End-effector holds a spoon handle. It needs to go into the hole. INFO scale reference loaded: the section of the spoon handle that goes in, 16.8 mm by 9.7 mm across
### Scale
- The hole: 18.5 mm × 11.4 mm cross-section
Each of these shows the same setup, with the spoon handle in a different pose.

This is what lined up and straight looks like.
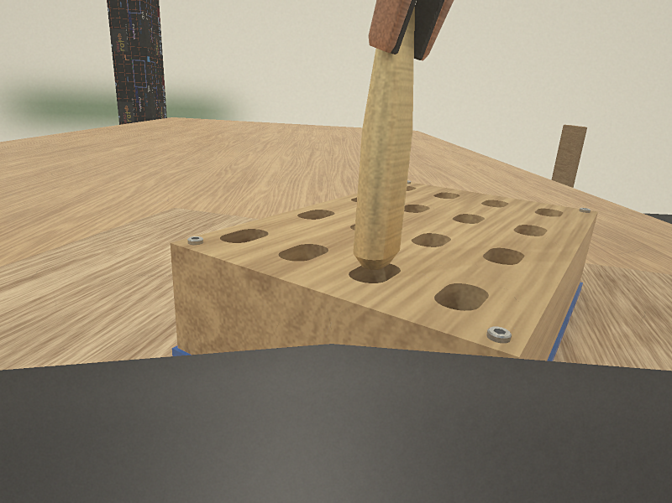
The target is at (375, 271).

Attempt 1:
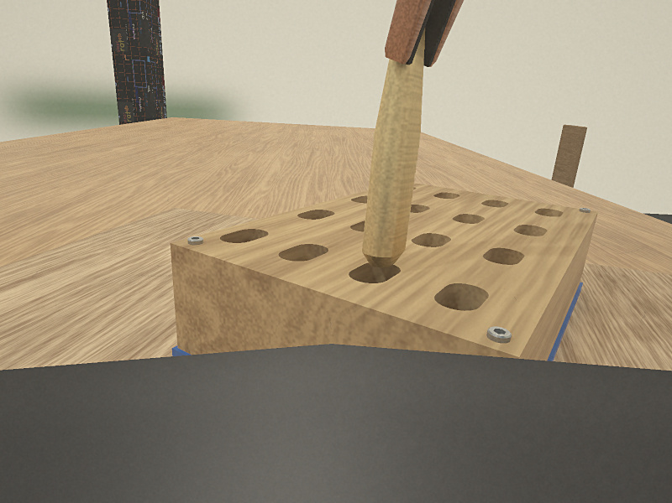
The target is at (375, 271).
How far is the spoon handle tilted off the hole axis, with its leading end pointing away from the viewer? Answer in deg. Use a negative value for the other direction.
-3
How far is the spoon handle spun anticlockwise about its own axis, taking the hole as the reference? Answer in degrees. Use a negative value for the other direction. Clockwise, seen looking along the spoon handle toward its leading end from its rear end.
3
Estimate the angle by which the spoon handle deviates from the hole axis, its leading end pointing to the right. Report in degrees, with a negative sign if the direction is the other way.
-1

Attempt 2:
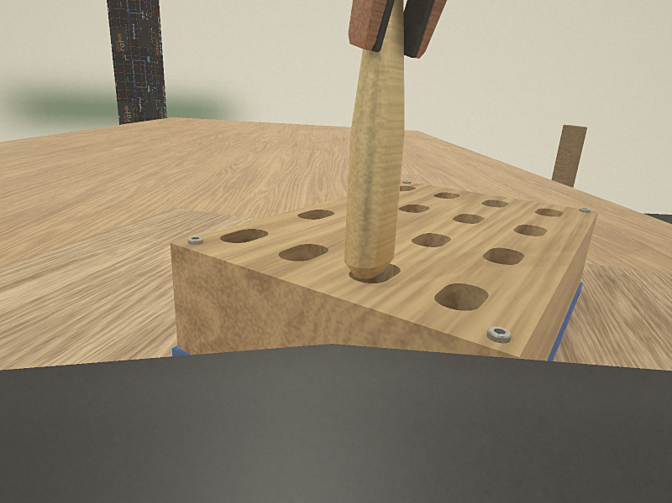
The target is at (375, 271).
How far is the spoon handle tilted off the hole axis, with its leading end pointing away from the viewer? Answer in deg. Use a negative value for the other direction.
-1
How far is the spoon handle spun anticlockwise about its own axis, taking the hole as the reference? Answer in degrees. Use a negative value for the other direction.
-1
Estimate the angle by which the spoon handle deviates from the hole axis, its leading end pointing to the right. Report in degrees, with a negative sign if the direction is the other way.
1

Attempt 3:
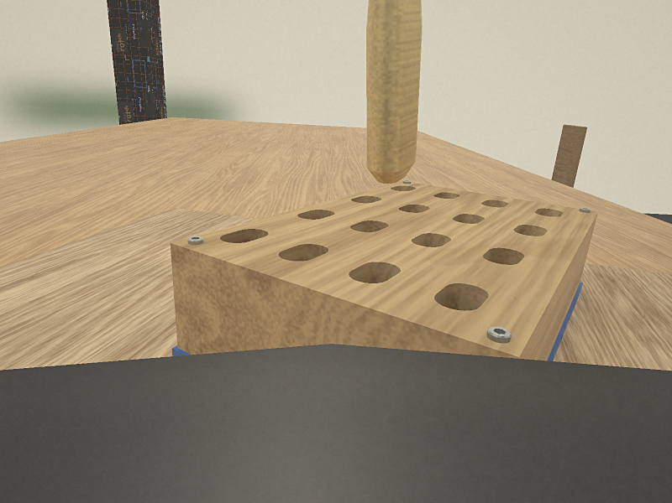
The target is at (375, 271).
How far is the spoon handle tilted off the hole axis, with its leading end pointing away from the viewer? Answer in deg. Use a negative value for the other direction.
10
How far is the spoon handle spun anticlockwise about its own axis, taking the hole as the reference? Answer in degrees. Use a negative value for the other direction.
-1
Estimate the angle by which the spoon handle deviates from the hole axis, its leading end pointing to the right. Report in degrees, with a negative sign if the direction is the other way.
4

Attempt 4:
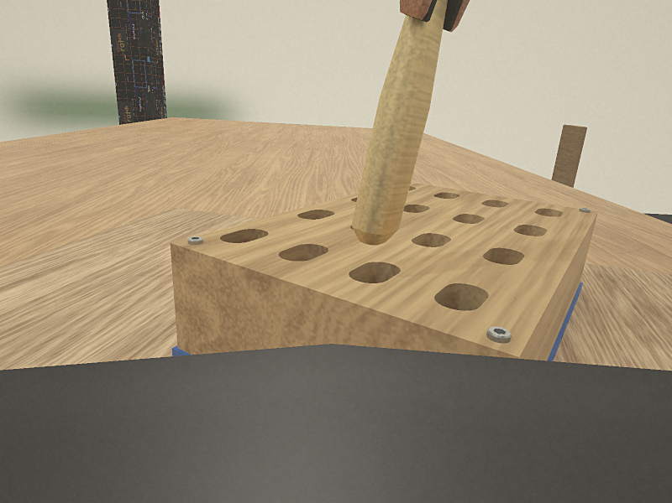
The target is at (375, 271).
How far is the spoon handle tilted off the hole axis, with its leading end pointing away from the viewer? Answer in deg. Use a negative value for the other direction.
-1
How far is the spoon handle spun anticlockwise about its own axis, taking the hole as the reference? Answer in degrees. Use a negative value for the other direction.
0
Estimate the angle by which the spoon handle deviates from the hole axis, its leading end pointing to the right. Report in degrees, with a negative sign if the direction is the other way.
-8

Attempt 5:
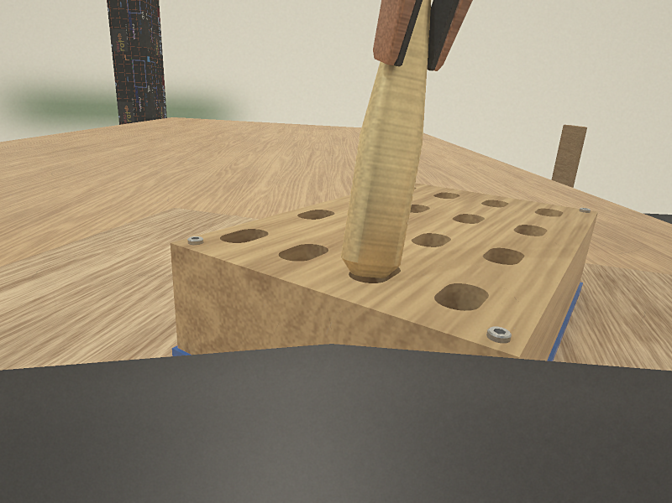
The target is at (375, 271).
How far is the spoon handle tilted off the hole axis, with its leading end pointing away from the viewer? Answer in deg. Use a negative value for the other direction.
-9
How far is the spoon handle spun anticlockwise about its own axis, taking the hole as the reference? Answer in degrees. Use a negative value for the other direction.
-44
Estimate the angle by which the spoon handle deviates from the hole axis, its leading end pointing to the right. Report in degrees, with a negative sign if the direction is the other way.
-4

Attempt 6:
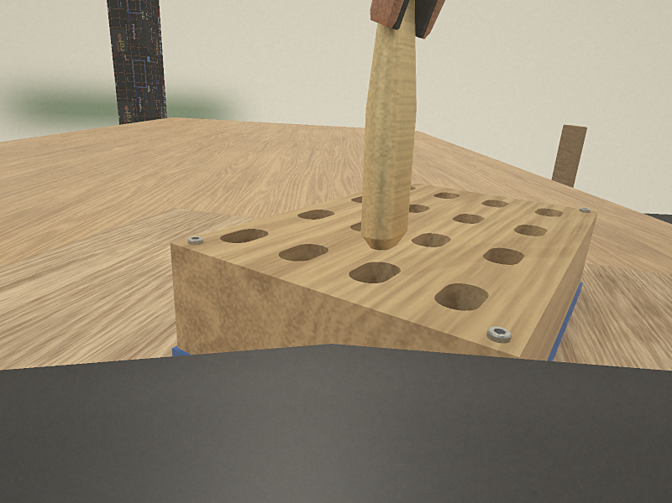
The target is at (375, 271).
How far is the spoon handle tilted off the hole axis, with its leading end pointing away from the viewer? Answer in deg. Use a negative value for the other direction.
0
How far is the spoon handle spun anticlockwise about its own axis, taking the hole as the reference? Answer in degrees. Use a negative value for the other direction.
0
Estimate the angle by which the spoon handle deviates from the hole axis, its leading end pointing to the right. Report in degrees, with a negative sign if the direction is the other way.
2

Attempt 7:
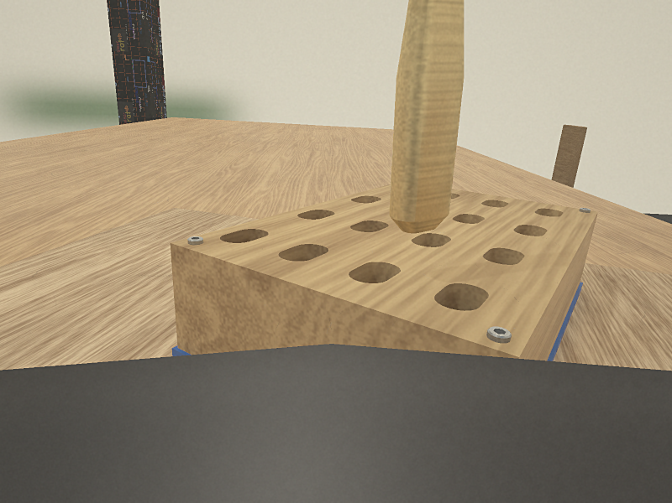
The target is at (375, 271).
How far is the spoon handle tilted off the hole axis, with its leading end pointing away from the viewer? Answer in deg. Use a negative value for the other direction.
5
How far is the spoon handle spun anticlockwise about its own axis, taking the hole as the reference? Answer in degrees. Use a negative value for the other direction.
-27
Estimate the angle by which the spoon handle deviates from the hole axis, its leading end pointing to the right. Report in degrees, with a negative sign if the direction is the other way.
2
